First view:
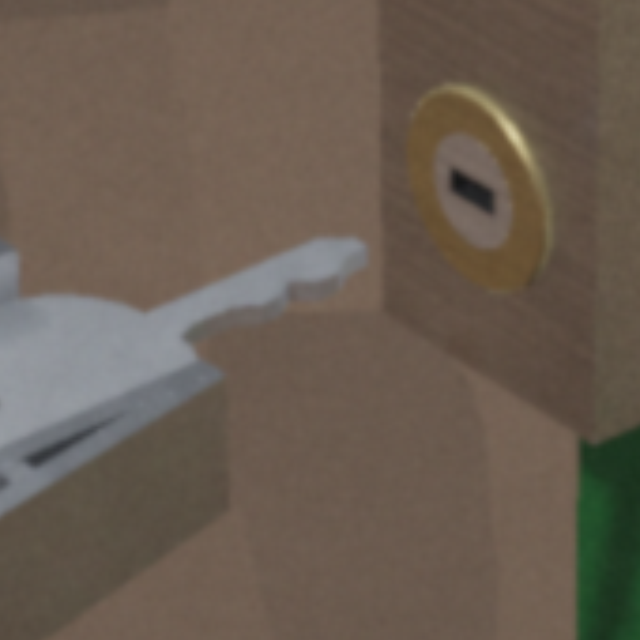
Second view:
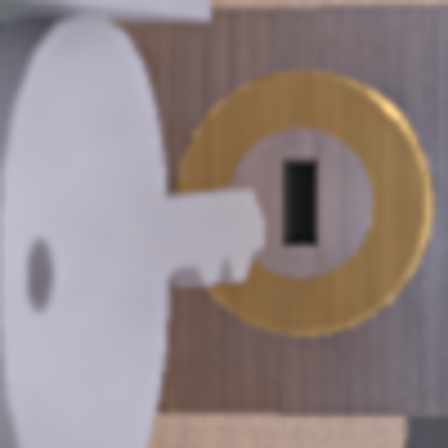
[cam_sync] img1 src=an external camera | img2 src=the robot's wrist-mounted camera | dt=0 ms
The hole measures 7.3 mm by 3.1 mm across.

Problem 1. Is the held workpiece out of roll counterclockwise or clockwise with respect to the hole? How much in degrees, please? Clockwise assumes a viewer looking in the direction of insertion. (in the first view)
clockwise, 1°

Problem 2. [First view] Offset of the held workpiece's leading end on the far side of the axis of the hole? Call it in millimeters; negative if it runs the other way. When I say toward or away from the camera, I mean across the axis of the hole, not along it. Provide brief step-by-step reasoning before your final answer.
The first view: tip at (360, 251), hole at (472, 191)
The second view: tip at (249, 232), hole at (300, 202)
Let g be the gap along the axis, d the offset away from the first view's camera, and s the offset downward in the first view
s ≈ 1.4 mm
In the first view it looks 12.7 mm out along the axis: 0.83 g + 0.56 d = 12.7
In the second view it looks 2.4 mm across the axis (down is positive): -0.8 d + 0.61 s = 2.4
Solving: g = 16.6 mm, d = -1.9 mm
Answer: -1.9
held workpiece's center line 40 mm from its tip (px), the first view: (43, 390)
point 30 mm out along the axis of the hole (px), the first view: (239, 285)
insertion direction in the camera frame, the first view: [0.81, -0.32, 0.49]
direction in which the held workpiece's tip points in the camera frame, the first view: [0.79, -0.34, 0.51]
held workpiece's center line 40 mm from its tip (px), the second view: (62, 265)
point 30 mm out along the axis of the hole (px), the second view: (198, 200)
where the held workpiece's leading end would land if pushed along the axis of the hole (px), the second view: (300, 230)
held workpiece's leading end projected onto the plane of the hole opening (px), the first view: (487, 200)
